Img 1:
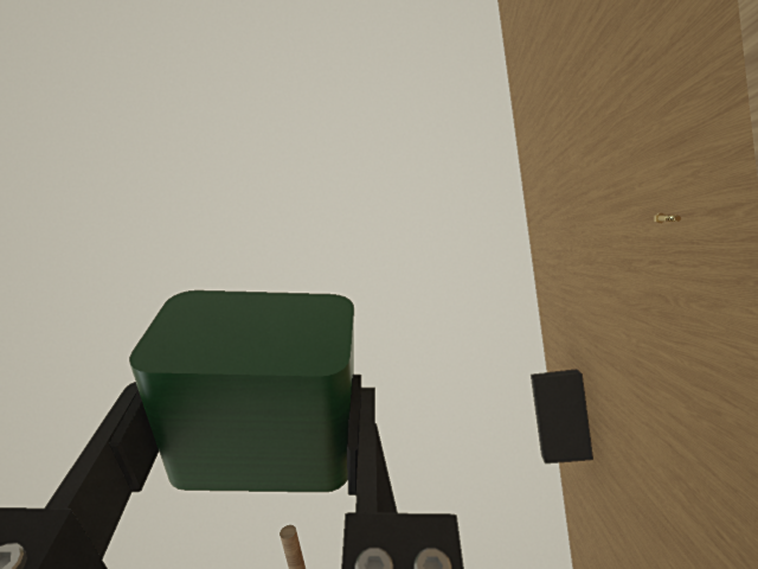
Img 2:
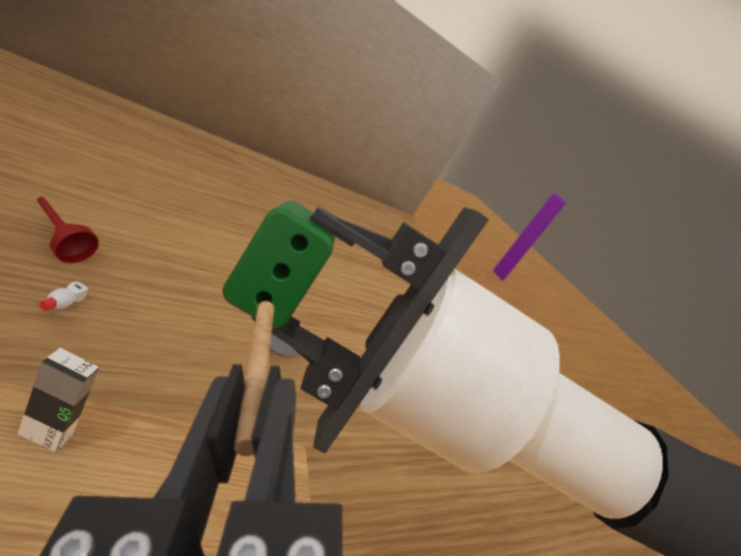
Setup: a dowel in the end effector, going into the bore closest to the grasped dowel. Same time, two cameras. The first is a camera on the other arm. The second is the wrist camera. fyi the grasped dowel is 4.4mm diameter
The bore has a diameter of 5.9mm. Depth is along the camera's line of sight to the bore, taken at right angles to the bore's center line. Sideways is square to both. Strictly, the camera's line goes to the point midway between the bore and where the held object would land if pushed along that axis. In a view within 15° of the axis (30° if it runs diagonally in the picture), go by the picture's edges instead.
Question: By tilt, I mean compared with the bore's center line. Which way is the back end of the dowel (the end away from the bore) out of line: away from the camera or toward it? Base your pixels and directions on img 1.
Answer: Toward it

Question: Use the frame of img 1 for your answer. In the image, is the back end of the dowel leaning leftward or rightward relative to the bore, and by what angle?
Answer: Rightward, 5°

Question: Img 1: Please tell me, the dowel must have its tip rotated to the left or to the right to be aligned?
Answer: To the right.

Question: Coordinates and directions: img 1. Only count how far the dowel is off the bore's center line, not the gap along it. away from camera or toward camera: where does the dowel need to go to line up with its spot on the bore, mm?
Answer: away from camera, 2.8 mm

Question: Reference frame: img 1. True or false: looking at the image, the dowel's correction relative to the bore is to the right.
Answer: False

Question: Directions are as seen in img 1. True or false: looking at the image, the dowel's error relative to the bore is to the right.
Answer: True
